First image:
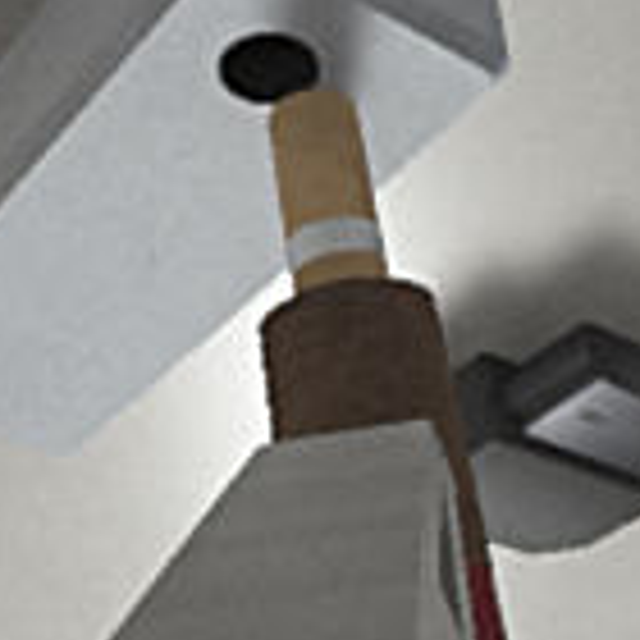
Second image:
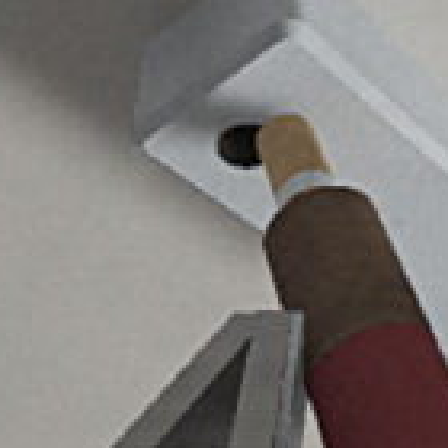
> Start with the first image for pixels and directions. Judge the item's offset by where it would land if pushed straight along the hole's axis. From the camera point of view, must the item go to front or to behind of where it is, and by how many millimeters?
To front, 3.2 mm
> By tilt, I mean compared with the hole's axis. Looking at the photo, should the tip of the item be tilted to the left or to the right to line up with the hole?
To the right.
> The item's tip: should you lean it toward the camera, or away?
away
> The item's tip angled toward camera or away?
toward
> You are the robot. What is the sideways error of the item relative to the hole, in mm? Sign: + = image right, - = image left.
+2.7 mm
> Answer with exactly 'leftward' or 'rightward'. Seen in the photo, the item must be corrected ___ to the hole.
leftward
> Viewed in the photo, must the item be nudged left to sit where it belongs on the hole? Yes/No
Yes
